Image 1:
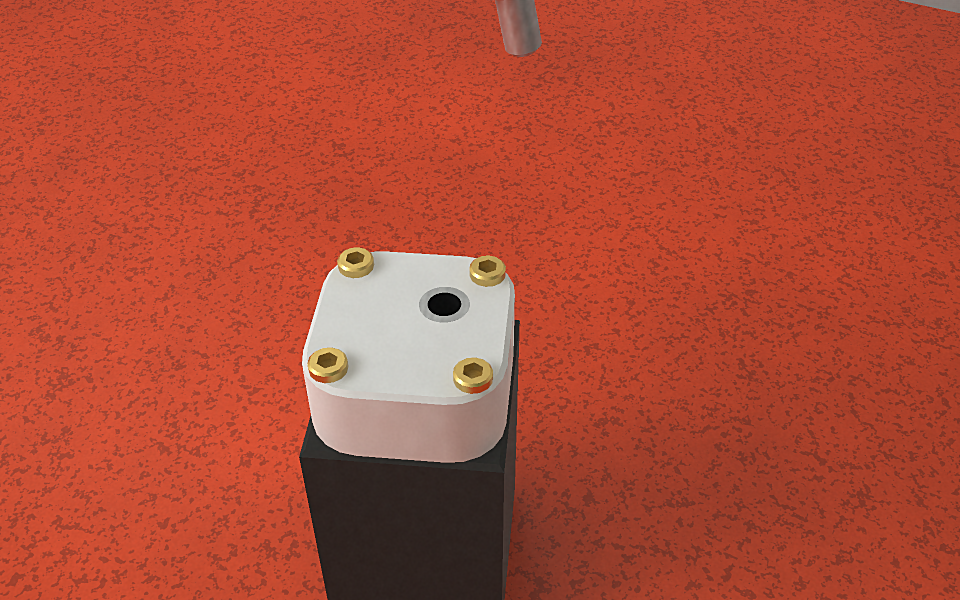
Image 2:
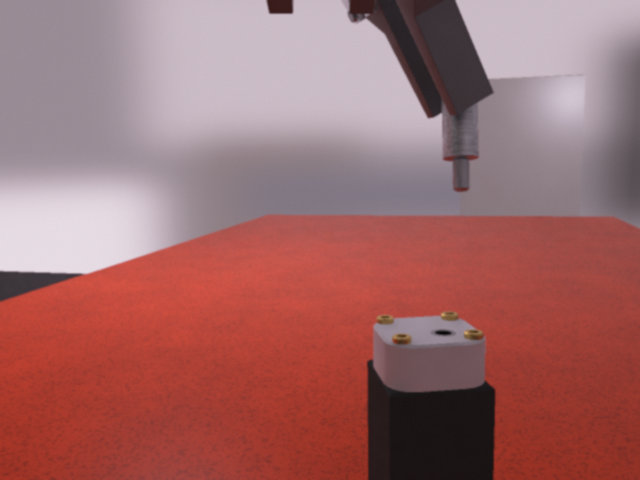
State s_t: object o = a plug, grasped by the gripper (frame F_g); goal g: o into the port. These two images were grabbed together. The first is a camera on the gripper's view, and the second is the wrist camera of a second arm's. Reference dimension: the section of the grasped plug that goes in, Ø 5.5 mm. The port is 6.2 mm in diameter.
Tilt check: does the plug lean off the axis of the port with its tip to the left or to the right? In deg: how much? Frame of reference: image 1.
Right, 11 degrees
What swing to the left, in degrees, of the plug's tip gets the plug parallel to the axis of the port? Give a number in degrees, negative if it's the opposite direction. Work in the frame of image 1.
11
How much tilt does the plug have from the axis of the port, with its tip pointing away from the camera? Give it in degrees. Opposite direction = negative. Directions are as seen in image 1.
-3
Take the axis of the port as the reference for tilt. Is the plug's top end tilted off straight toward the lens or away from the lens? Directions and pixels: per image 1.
Away from the lens, 3 degrees.
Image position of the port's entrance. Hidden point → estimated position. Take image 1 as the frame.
(444, 304)
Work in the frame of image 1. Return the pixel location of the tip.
(524, 50)
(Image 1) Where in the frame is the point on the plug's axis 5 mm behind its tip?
(518, 19)
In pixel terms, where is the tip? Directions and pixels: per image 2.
(461, 191)
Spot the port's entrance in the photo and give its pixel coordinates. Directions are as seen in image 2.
(443, 332)
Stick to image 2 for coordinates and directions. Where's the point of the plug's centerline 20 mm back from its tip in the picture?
(460, 131)
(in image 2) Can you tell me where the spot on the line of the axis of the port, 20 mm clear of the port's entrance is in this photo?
(443, 279)
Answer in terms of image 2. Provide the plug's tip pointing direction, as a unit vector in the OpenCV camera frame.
[0.01, 1.00, -0.06]
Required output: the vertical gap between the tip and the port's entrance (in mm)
52.6 mm
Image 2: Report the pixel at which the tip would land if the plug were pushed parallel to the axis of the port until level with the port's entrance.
(459, 343)
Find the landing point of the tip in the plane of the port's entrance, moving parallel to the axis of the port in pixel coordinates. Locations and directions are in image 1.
(517, 304)
